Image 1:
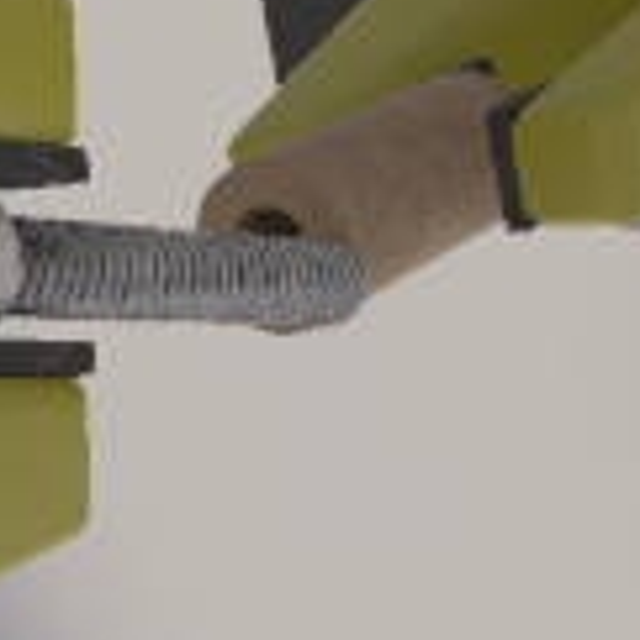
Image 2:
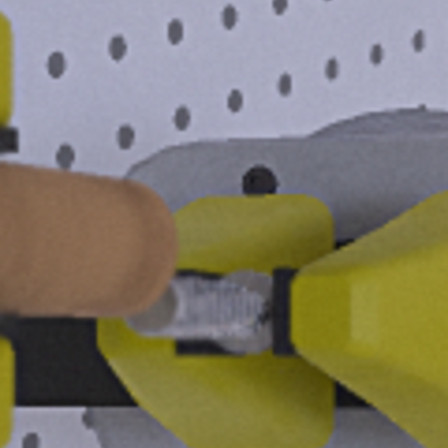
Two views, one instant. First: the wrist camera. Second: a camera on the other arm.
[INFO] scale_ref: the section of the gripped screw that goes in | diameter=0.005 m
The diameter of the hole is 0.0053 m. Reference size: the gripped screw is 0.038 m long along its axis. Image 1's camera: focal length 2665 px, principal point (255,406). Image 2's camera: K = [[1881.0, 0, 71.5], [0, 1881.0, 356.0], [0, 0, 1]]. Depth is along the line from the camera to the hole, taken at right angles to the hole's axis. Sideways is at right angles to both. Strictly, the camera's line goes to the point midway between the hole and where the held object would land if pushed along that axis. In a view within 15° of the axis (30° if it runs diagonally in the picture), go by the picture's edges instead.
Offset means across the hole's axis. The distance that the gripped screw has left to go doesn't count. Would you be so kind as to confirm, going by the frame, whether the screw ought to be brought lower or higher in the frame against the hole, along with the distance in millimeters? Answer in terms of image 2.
Higher, 4 mm
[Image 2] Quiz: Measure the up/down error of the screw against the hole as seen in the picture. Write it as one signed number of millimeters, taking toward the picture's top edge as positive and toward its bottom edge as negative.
-4 mm
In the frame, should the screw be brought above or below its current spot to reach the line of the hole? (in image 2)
Above
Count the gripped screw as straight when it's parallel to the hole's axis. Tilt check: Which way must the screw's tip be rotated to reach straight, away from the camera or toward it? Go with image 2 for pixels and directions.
The tip must be rotated 17° away from the camera.
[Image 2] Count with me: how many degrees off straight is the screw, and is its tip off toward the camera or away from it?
17 degrees, toward the camera.
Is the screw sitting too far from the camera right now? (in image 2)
No
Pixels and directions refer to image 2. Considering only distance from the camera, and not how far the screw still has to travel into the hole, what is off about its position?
It is too close to the camera
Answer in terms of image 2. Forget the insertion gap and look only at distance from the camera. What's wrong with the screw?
Too close to the camera.
